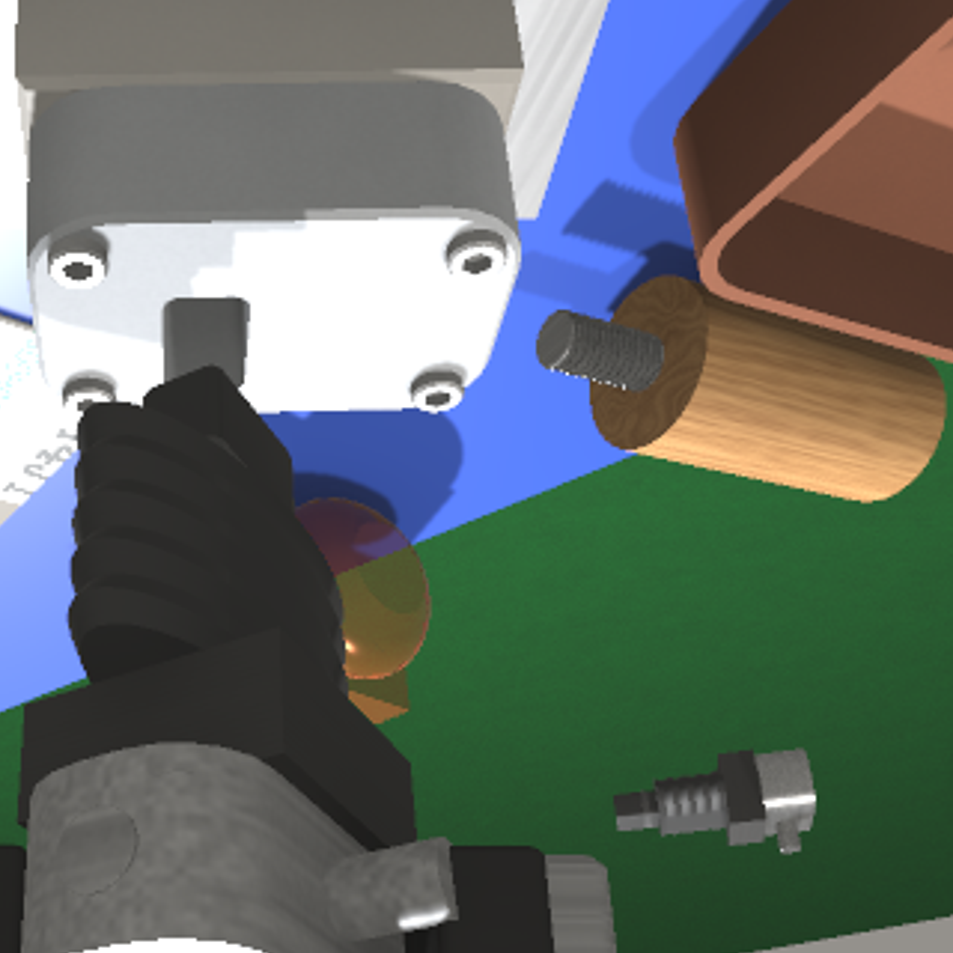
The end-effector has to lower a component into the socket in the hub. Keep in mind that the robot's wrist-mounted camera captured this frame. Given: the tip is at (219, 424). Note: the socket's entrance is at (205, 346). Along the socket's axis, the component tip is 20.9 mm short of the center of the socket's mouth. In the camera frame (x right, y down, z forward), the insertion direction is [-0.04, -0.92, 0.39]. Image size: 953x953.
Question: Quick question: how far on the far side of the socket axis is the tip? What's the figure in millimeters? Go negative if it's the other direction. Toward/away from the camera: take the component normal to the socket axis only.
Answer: -16.4
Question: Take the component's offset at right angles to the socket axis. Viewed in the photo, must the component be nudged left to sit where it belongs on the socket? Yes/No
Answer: Yes
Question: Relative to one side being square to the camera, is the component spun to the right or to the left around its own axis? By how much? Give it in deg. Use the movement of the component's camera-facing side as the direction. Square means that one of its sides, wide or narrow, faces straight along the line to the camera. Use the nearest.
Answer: Left, 28 deg
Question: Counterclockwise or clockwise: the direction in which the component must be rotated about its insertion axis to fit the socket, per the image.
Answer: clockwise
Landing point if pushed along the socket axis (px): (210, 249)
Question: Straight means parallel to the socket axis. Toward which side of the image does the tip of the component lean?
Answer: Right
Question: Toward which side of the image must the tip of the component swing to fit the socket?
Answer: Left
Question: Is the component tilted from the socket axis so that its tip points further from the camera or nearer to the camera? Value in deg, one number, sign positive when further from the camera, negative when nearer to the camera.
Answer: 8
